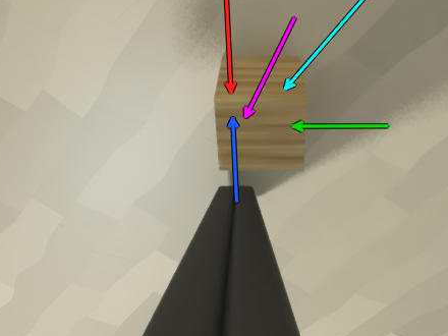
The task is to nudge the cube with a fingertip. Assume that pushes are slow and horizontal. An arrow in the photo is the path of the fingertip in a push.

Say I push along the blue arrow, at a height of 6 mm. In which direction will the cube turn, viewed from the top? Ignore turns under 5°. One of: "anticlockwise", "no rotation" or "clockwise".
clockwise
